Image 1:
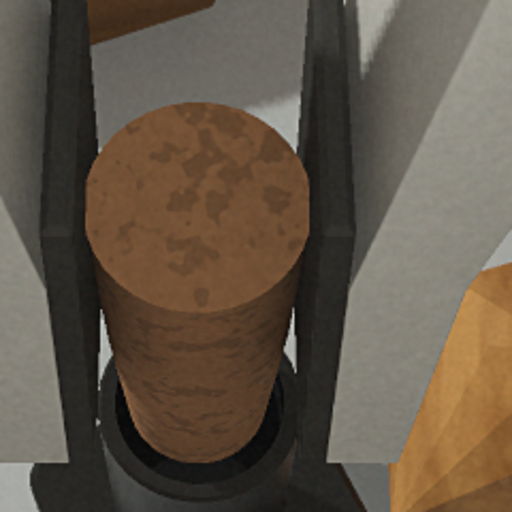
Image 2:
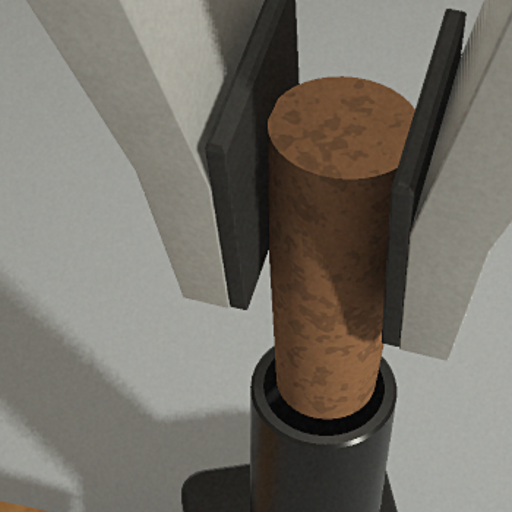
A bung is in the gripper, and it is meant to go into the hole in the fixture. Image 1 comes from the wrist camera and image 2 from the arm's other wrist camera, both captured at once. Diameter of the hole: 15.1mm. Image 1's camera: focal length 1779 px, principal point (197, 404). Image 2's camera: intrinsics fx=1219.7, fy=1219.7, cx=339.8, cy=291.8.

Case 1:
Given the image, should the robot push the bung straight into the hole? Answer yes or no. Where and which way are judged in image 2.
Yes. It's lined up and straight, so guide it straight in.
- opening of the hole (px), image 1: (199, 402)
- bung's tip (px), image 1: (197, 396)
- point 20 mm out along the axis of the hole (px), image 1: (199, 323)
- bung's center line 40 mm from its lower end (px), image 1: (197, 210)
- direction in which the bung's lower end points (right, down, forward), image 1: [0.00, 0.31, 0.95]
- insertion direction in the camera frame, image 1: [0.00, 0.31, 0.95]
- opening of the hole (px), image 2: (324, 385)
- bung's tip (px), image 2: (326, 378)
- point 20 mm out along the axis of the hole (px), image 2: (332, 278)
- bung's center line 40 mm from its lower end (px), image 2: (344, 132)
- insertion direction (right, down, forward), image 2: [-0.06, 0.66, 0.75]
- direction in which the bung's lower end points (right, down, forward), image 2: [-0.05, 0.66, 0.75]
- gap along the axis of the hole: 2 mm
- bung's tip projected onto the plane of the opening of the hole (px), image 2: (325, 386)
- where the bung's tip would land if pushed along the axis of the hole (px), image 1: (197, 402)
